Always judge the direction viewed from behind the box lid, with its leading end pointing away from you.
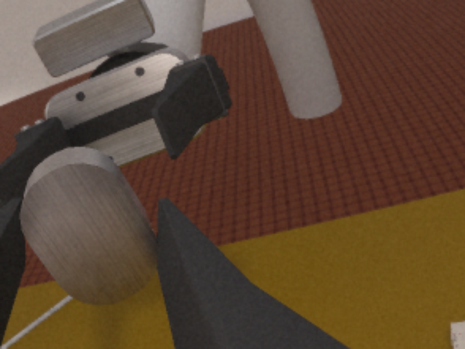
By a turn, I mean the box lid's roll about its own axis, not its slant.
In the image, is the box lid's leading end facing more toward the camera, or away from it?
away

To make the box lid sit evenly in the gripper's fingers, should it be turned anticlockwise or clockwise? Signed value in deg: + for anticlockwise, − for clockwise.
-31.6
